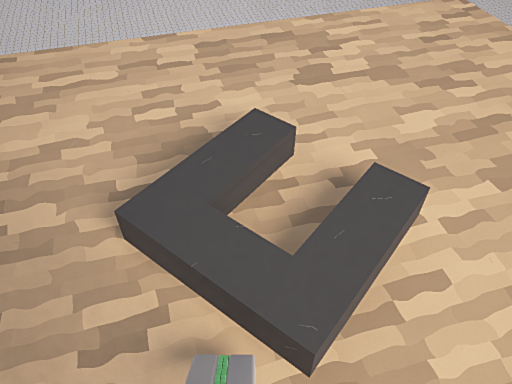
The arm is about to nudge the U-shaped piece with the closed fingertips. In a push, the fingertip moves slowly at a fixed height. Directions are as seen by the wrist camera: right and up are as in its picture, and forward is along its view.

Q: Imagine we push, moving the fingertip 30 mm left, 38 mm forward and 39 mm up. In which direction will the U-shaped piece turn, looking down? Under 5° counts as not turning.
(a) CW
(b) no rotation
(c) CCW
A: a

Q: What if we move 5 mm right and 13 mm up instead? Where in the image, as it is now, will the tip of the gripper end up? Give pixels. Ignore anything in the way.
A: [238, 330]

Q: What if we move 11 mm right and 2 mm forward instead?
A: [255, 366]

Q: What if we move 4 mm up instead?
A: [224, 357]

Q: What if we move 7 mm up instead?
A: [224, 349]
